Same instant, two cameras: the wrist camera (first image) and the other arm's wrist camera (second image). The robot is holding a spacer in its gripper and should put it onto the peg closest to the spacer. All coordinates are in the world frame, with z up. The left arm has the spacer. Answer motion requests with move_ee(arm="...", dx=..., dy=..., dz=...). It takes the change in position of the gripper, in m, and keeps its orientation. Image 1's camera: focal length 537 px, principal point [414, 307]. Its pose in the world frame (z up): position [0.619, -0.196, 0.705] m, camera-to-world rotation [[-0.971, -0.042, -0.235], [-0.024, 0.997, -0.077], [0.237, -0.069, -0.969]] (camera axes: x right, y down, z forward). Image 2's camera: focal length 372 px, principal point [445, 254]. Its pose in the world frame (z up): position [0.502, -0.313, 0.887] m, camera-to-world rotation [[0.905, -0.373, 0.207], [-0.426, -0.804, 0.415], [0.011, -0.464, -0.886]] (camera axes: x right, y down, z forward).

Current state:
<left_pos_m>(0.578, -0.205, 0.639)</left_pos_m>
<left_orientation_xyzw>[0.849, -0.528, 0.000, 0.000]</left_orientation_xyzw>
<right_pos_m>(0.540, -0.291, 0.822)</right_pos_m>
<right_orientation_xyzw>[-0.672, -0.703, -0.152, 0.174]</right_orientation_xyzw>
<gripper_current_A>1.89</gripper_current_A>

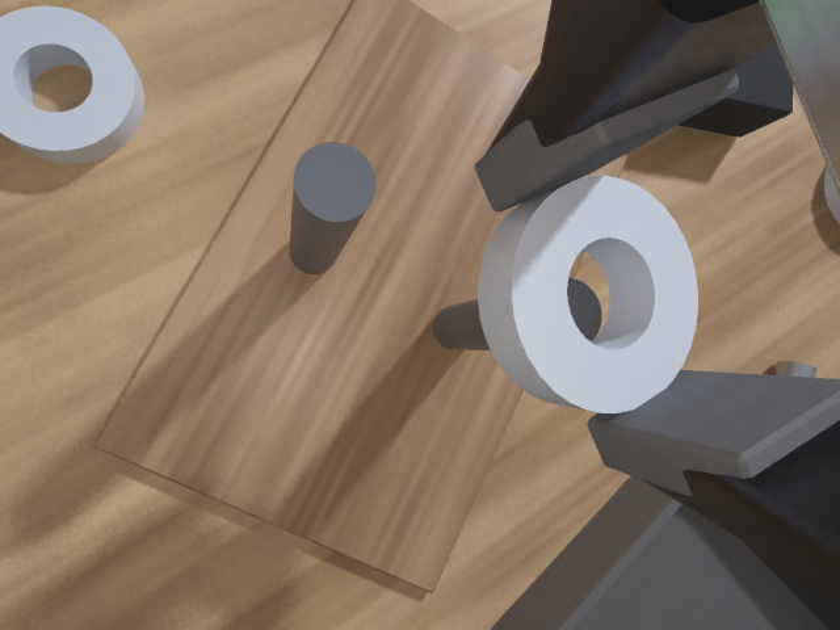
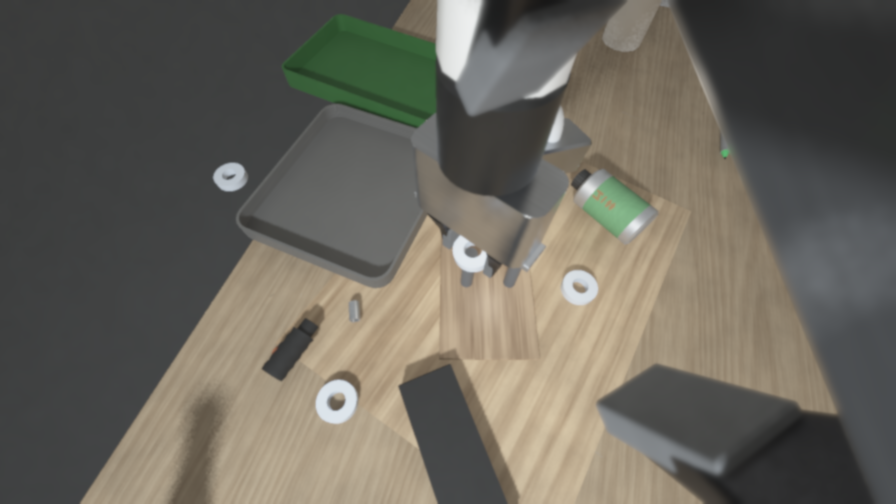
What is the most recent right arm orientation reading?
[-0.672, -0.703, -0.152, 0.174]

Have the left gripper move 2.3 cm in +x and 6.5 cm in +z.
move_ee(arm="left", dx=0.023, dy=0.000, dz=0.065)

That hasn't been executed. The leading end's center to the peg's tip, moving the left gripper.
move_ee(arm="left", dx=-0.001, dy=0.002, dz=-0.003)
